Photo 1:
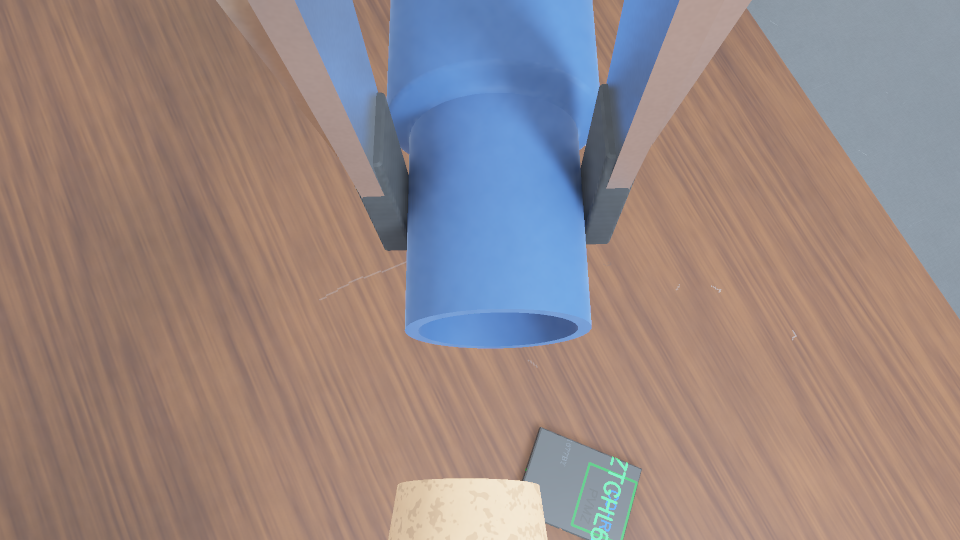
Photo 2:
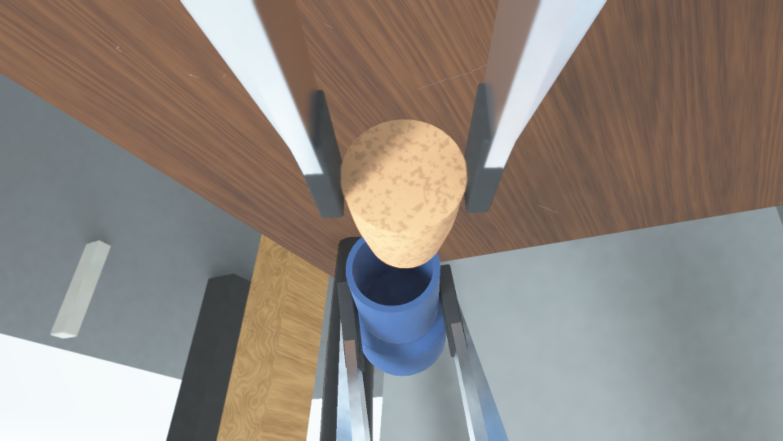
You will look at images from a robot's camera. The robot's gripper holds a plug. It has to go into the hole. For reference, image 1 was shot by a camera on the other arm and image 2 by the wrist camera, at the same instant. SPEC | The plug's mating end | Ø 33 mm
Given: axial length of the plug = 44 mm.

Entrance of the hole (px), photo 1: (497, 331)
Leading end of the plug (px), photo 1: (468, 485)
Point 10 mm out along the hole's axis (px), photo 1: (498, 379)
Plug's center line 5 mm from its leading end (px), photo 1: (468, 513)
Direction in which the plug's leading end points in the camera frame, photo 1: [0.00, -0.91, 0.42]
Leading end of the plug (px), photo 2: (405, 231)
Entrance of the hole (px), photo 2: (392, 266)
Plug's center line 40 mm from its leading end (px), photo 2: (403, 180)
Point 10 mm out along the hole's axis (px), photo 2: (391, 256)
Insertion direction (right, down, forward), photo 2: [0.06, 0.49, 0.87]
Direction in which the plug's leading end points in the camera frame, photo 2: [0.04, 0.38, 0.92]
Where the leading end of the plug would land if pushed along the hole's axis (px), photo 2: (408, 265)
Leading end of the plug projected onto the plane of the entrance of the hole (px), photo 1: (467, 331)
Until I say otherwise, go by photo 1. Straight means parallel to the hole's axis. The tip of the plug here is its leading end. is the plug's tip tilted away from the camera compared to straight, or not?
yes
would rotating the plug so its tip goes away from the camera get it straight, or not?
no
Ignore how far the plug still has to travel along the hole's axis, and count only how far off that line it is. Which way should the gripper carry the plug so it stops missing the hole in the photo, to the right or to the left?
It should carry it to the right.
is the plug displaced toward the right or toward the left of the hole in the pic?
toward the left
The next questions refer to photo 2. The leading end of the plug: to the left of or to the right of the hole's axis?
Right
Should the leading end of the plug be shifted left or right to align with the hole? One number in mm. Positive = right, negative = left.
-6
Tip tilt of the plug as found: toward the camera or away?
As found, the tip is tilted 7° away from the camera.
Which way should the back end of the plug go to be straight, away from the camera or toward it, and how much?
Away from the camera, 7 degrees.
